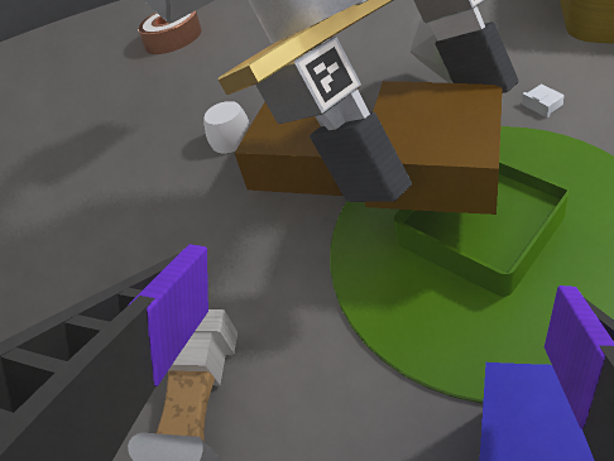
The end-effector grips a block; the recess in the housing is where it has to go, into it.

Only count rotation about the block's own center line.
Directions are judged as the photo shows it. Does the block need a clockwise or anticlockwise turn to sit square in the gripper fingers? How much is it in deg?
28° clockwise
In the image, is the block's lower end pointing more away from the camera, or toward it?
away
